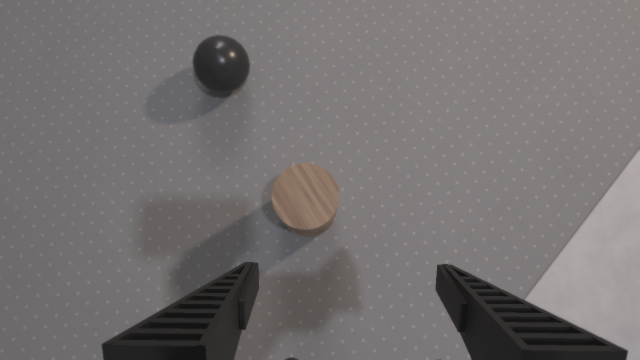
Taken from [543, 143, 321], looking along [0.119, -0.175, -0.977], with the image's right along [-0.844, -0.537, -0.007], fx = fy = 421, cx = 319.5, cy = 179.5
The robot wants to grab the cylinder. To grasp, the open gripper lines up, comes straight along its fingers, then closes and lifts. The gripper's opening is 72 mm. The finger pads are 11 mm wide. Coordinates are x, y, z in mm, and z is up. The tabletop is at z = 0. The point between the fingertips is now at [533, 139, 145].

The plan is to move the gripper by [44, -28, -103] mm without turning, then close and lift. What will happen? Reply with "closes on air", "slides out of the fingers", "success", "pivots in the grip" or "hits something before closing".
success
